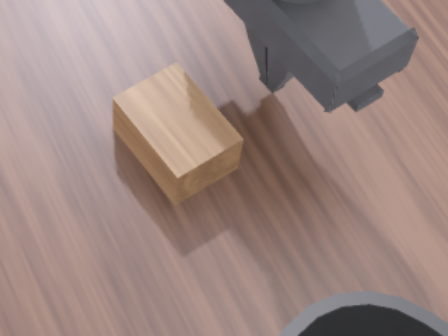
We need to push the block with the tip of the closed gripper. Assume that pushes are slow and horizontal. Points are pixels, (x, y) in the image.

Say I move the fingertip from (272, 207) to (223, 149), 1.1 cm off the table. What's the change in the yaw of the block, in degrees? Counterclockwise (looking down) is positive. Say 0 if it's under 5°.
12
